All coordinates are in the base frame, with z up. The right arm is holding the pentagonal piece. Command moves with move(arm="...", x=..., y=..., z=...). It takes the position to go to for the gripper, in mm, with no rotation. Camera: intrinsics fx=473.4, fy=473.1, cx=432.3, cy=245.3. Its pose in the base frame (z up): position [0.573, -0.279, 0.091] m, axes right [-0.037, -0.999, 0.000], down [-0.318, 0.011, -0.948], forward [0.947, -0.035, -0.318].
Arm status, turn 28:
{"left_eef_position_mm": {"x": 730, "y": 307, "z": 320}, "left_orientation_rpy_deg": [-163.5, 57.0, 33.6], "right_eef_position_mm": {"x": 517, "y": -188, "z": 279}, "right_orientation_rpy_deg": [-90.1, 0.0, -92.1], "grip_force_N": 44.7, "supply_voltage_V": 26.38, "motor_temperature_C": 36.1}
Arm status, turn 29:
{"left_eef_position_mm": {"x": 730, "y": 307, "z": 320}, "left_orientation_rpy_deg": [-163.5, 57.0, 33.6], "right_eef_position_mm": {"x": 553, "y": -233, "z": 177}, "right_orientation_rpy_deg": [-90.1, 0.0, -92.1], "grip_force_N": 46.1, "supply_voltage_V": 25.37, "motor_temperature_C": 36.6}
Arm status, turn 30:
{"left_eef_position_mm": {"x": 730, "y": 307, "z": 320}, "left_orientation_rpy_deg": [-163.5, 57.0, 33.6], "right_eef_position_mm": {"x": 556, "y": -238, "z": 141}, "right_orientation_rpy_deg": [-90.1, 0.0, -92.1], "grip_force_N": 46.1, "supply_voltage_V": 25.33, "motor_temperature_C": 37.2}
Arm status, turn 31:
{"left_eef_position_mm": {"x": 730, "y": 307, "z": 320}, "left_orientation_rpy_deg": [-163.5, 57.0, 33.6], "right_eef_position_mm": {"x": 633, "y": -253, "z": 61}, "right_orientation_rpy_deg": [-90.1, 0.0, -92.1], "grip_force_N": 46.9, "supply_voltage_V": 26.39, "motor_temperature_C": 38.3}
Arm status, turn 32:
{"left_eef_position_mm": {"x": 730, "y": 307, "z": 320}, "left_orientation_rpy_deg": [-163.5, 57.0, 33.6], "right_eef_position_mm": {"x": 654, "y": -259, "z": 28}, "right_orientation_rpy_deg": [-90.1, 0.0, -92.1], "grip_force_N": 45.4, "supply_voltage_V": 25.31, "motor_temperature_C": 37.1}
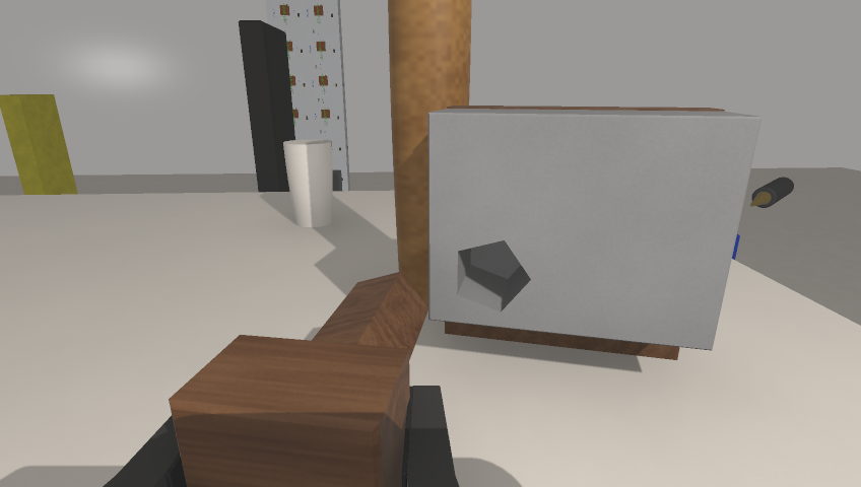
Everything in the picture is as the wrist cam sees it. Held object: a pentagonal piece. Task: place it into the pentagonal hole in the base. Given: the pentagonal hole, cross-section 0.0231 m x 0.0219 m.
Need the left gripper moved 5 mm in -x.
move(arm="left", x=725, y=307, z=320)
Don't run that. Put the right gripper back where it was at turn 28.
move(arm="right", x=517, y=-188, z=279)
